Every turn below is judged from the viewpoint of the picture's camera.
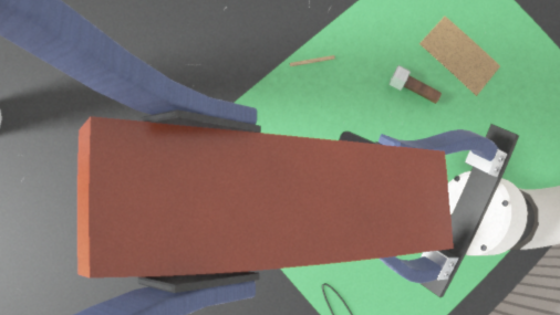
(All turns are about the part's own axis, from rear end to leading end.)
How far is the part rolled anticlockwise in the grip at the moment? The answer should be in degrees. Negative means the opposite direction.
6
